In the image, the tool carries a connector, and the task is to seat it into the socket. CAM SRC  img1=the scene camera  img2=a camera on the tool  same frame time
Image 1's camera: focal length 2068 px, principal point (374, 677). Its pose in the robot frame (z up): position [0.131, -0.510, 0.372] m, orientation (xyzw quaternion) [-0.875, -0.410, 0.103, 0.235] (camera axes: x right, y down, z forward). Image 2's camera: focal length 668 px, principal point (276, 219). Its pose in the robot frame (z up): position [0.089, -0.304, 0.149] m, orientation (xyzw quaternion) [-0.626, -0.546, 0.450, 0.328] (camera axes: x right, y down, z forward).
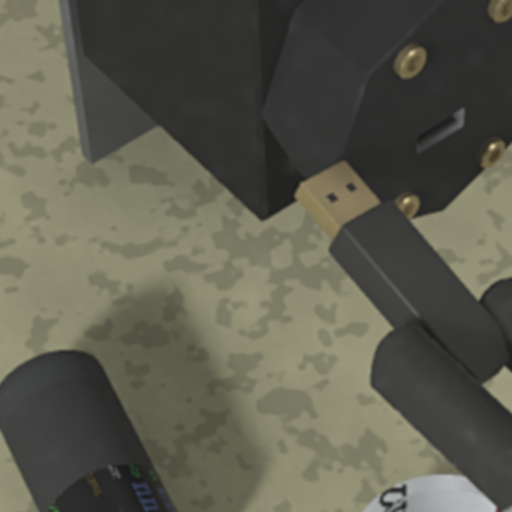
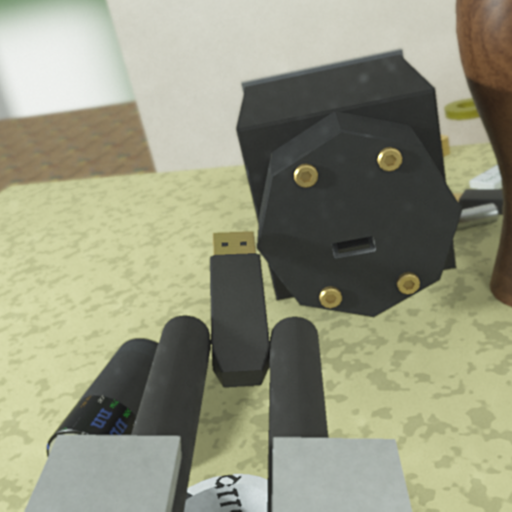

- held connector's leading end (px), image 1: (319, 177)

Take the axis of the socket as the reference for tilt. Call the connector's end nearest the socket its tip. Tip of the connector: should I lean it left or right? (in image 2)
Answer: Right.

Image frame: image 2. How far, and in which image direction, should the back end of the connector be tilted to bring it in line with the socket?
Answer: 4° to the left
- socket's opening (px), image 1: (440, 131)
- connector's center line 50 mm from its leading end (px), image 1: (484, 372)
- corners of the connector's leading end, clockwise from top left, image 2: (212, 232), (253, 230), (253, 242), (213, 243)

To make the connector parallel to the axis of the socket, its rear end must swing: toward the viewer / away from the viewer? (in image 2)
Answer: toward

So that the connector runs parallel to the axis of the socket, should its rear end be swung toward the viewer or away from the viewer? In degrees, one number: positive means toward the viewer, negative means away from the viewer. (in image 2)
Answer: 17
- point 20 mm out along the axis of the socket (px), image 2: (361, 278)
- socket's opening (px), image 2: (353, 247)
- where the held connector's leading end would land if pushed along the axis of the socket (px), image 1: (309, 169)
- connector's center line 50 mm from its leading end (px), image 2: (242, 374)
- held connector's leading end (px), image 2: (233, 237)

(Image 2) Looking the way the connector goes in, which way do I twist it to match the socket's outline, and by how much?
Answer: Counterclockwise, 13°

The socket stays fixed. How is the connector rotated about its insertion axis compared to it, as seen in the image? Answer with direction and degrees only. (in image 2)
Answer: clockwise 13 degrees
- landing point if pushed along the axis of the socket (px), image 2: (233, 233)

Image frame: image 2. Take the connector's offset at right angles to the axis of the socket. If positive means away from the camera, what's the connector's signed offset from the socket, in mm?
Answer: -7 mm

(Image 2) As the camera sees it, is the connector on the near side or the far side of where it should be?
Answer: the near side

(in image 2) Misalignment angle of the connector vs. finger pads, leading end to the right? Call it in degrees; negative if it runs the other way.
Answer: -6

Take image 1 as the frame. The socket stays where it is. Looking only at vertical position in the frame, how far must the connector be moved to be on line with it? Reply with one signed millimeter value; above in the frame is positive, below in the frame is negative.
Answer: +23 mm

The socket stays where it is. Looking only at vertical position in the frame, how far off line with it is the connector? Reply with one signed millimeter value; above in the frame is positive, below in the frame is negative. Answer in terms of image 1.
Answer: -23 mm

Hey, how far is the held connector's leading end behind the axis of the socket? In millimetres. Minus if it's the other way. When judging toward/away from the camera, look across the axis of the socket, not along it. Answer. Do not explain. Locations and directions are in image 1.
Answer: -28

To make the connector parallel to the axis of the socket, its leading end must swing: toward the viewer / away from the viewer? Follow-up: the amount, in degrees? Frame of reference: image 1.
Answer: away, 16 degrees

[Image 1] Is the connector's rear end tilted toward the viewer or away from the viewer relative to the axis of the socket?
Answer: away
